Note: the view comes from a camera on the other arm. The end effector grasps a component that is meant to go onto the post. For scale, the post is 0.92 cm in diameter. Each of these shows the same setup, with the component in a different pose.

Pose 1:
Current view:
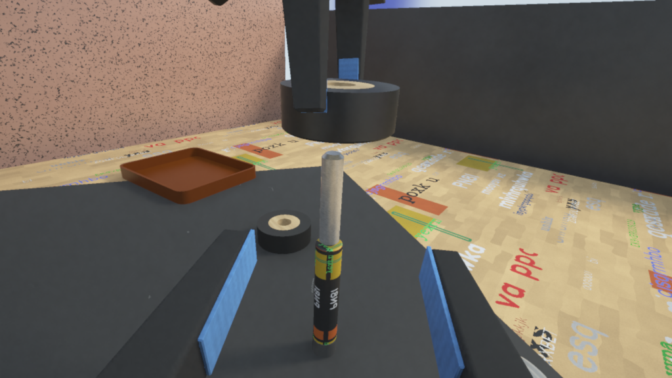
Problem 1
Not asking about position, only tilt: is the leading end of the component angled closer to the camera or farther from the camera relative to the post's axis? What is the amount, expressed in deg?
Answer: farther, 1 degree

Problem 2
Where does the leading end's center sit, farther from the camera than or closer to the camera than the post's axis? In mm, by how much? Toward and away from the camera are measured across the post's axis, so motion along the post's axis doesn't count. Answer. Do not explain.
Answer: 0.0 mm
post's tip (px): (333, 152)
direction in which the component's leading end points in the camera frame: [-0.04, 0.91, 0.41]

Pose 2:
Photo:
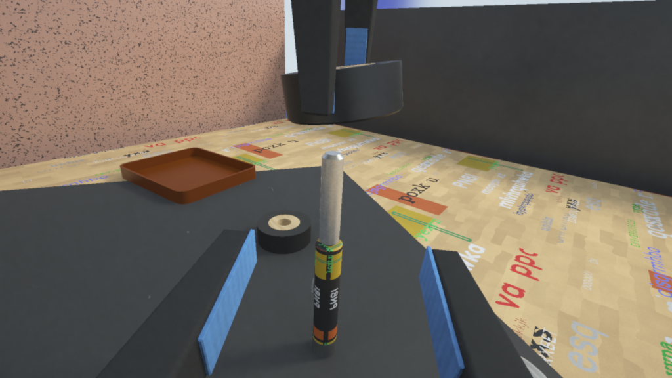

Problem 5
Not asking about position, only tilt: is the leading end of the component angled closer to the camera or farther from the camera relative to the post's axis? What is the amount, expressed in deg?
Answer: closer, 2 degrees

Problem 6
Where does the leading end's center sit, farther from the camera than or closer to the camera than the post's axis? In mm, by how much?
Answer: closer, 0.4 mm
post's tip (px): (333, 152)
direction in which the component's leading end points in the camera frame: [0.11, 0.92, 0.37]

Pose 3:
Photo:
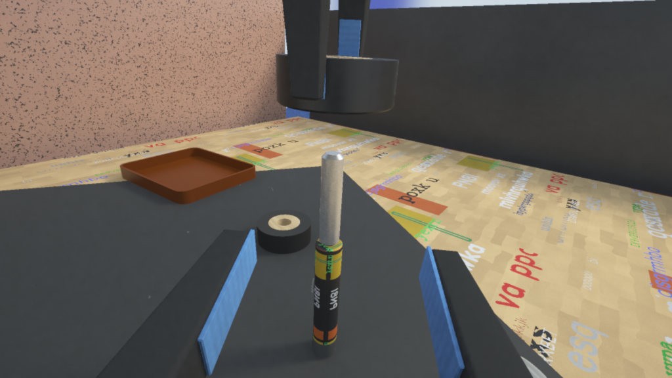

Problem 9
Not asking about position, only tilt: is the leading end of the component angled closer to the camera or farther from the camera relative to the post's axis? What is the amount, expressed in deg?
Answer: 0 degrees

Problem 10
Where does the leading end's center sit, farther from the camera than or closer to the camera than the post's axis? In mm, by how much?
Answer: 0.0 mm
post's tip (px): (333, 152)
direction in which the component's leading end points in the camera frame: [-0.05, 0.92, 0.40]

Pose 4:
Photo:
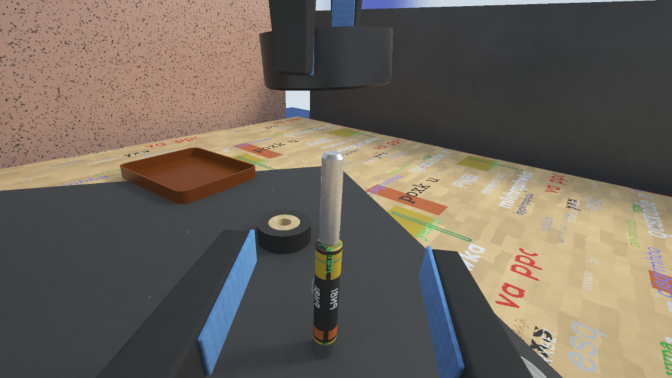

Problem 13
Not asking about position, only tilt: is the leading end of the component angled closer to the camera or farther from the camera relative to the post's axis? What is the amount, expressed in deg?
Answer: closer, 1 degree

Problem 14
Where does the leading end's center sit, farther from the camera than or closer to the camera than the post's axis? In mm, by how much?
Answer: closer, 6.4 mm
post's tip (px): (333, 152)
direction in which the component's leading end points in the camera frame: [0.04, 0.92, 0.38]

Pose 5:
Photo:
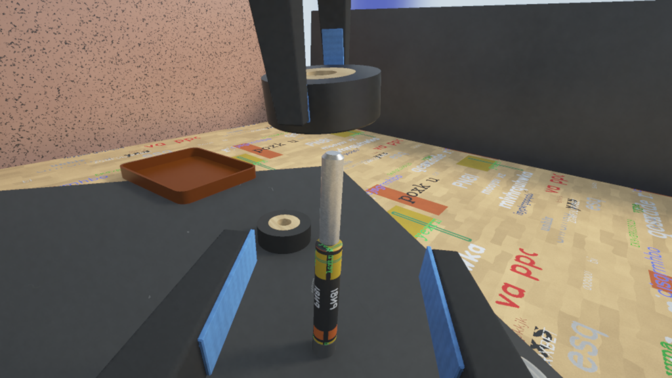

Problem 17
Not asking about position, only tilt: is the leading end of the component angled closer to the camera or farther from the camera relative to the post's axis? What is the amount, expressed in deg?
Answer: farther, 5 degrees

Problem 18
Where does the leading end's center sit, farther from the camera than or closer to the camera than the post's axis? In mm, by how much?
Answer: farther, 2.5 mm
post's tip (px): (333, 152)
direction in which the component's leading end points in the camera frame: [0.05, 0.88, 0.47]

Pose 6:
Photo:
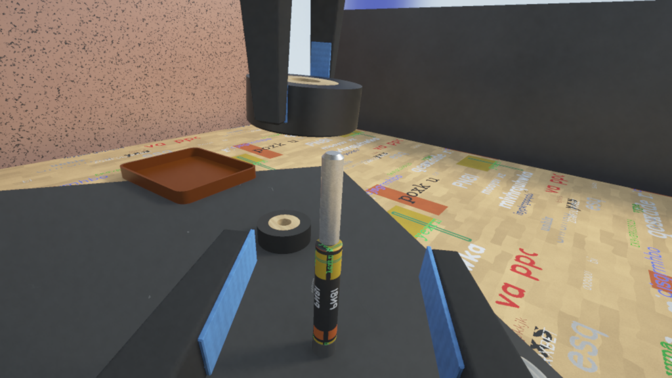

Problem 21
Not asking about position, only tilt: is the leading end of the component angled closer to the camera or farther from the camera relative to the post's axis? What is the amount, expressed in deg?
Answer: 0 degrees

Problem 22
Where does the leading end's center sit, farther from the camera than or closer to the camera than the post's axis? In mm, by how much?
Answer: farther, 5.1 mm
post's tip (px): (333, 152)
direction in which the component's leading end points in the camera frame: [-0.10, 0.91, 0.40]

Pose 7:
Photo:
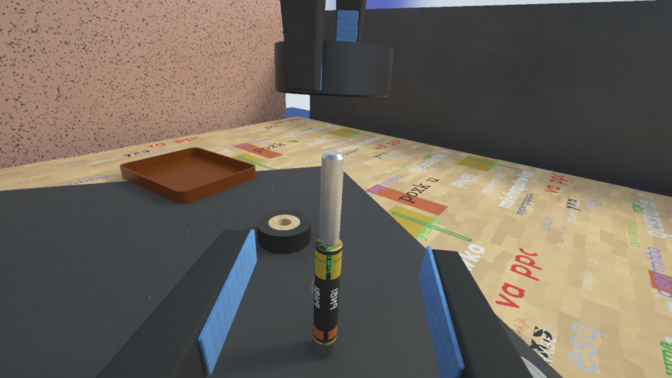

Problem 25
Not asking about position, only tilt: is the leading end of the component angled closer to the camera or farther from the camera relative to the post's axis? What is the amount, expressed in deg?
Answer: closer, 5 degrees

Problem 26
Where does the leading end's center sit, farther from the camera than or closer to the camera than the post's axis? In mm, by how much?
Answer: farther, 4.2 mm
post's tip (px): (333, 152)
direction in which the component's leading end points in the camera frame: [-0.05, 0.95, 0.31]

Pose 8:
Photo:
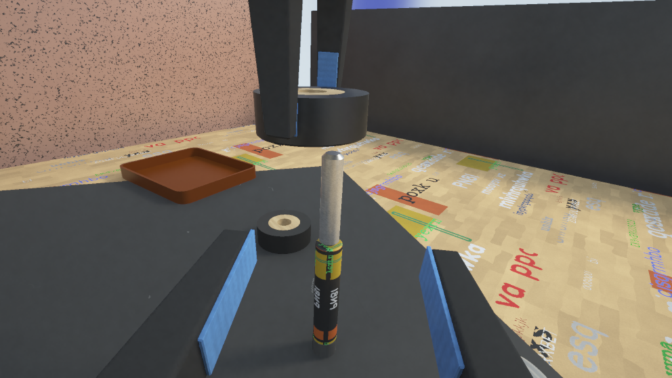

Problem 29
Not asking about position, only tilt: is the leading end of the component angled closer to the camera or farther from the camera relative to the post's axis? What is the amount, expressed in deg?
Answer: closer, 1 degree

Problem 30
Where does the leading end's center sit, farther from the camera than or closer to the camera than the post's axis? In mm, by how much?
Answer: farther, 3.2 mm
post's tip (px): (333, 152)
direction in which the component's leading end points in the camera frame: [-0.02, 0.92, 0.38]
